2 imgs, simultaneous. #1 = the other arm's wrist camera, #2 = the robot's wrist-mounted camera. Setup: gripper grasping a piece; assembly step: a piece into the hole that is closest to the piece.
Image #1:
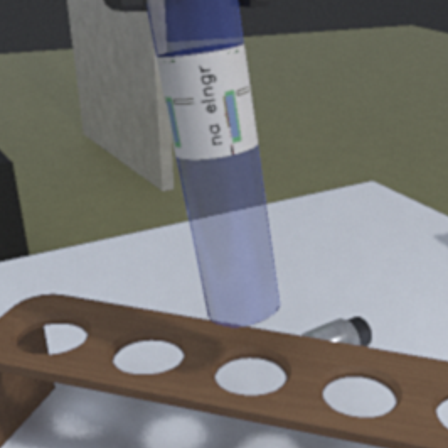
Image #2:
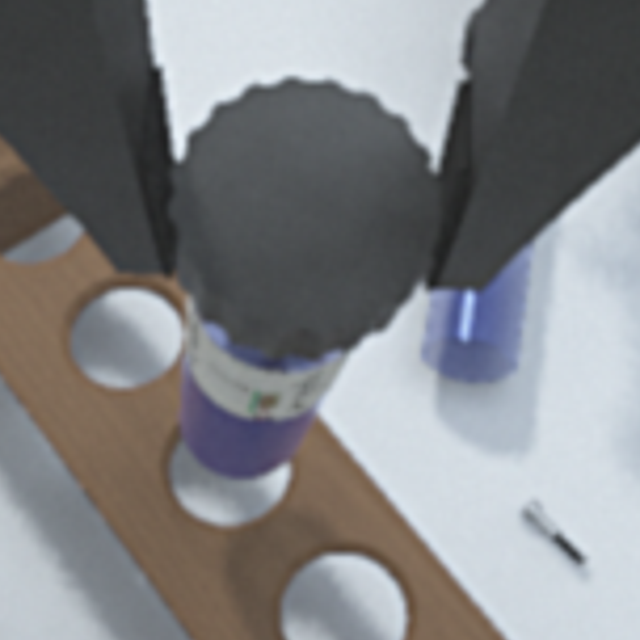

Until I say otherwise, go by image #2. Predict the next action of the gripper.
Swing the piece's top 4.0 deg left and 9.6 deg farther from the camera, pivoting on its tip. Shift the piece 3.4 mm left. Then push it straight in.
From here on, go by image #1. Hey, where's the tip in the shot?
(244, 311)
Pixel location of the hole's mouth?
(250, 369)
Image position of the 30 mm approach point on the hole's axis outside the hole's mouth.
(251, 301)
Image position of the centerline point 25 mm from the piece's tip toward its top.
(233, 245)
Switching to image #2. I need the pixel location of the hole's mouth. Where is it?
(229, 463)
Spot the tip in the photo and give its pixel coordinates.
(242, 418)
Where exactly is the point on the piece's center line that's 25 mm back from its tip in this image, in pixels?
(251, 389)
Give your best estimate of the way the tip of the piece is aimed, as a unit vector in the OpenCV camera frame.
[-0.09, 0.29, 0.95]
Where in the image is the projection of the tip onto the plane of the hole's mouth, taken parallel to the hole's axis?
(243, 463)
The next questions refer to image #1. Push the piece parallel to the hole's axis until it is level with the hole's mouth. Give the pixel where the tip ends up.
(243, 372)
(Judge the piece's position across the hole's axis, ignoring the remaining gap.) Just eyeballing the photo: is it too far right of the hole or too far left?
It's too far left.
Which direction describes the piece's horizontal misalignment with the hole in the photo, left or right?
Left
